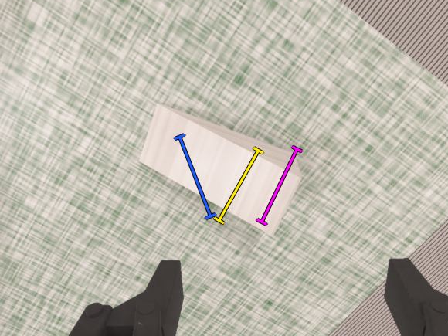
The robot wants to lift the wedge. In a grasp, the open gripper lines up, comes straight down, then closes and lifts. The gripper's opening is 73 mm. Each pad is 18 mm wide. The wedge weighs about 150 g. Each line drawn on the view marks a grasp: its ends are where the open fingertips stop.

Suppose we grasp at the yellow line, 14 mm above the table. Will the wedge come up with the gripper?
No.
